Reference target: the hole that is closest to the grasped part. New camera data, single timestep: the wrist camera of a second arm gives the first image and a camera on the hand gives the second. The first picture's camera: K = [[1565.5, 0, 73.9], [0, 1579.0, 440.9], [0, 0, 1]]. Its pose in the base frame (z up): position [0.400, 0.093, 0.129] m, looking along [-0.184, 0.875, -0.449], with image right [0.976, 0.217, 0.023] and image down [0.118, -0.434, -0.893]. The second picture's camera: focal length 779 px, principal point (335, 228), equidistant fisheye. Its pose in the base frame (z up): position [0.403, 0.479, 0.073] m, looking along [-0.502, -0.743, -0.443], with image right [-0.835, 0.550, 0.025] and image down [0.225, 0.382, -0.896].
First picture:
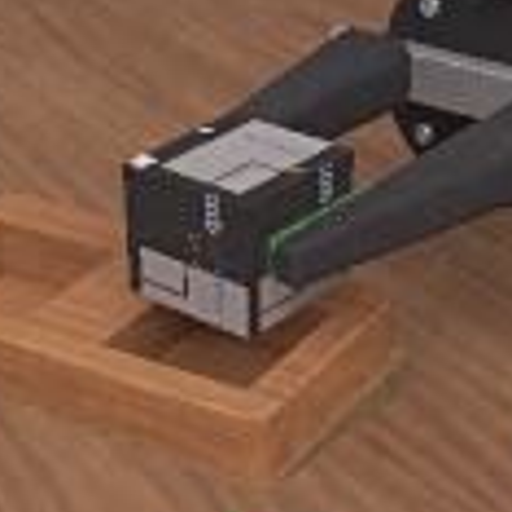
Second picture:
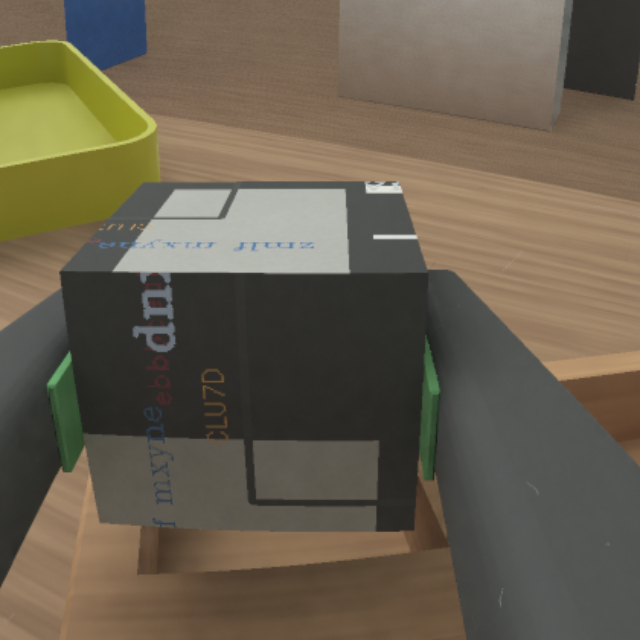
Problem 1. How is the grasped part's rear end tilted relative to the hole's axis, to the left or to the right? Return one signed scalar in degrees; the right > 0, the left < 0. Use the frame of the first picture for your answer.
0
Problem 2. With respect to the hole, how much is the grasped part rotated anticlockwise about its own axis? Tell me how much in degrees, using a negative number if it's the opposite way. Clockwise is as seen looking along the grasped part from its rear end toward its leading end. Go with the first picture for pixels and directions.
-9
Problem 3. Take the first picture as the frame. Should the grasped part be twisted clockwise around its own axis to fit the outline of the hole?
no
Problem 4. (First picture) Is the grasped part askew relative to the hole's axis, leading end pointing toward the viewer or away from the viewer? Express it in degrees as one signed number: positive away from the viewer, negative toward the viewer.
0
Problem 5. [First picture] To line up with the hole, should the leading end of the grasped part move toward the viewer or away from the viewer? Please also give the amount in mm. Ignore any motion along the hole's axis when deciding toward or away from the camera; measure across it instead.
3.7 mm toward
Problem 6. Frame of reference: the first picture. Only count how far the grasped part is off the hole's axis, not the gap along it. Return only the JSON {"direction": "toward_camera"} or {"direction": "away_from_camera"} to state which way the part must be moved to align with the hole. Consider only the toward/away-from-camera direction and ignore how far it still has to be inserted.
{"direction": "toward_camera"}
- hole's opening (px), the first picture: (218, 328)
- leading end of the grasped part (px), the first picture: (239, 283)
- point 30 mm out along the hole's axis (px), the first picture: (215, 203)
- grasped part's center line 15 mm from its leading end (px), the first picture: (238, 220)
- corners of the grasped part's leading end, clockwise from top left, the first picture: (129, 289), (232, 233), (350, 277), (248, 339)
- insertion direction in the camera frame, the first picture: [0.07, 0.83, 0.56]
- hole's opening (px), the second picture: (280, 475)
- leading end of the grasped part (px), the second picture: (265, 445)
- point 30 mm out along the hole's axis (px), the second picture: (272, 270)
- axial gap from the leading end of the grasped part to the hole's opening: 9.0 mm
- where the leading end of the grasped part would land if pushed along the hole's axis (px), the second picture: (268, 502)
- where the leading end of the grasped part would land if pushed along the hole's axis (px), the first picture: (240, 319)
